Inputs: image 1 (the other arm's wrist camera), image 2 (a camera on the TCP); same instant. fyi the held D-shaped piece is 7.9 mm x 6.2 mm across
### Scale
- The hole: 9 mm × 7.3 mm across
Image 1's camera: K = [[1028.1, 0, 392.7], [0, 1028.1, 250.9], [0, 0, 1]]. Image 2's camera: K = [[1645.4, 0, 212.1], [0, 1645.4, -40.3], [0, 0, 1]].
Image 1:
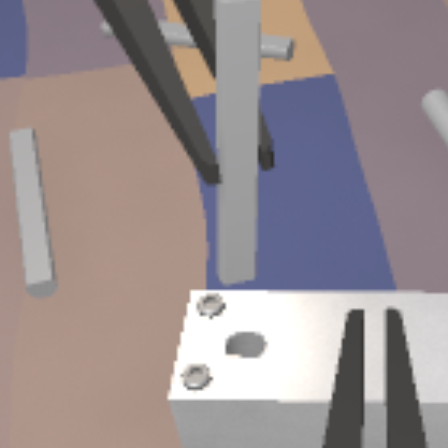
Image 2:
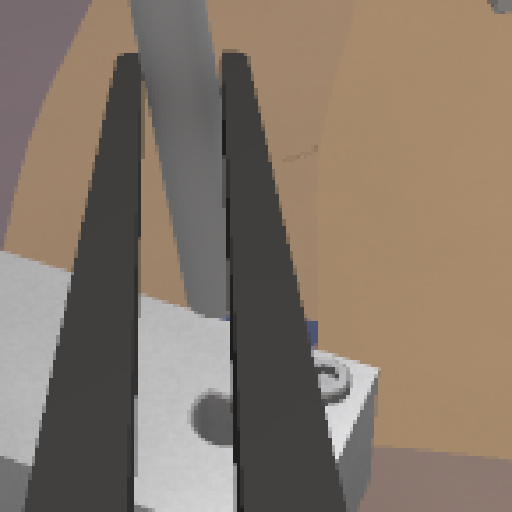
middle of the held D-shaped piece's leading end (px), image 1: [237, 275]
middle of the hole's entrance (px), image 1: [245, 345]
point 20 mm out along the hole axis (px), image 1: [234, 287]
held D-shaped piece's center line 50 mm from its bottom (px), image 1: [238, 77]
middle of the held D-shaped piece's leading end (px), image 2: [219, 293]
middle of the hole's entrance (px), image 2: [228, 416]
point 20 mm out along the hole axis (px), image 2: [229, 300]
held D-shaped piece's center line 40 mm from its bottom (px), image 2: [170, 19]
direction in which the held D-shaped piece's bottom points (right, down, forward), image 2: [0.13, 0.83, 0.55]
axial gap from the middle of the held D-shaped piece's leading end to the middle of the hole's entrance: 22.2 mm
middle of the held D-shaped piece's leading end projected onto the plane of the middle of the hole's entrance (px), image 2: [218, 422]
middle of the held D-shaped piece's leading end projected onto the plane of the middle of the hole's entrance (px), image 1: [249, 340]
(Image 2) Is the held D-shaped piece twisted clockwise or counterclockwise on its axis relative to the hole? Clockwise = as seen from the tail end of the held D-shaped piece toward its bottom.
counterclockwise
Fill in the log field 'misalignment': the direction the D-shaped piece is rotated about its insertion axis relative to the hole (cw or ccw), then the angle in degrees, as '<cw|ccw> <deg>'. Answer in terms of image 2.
ccw 24
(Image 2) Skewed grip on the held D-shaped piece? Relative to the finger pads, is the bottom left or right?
right
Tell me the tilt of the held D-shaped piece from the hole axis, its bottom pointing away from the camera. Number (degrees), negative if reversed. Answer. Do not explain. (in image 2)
1
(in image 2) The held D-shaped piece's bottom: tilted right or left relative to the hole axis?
right
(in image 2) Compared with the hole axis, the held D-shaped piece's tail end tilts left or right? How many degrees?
left, 8 degrees
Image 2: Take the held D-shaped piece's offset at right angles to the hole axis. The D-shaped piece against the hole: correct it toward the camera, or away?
away
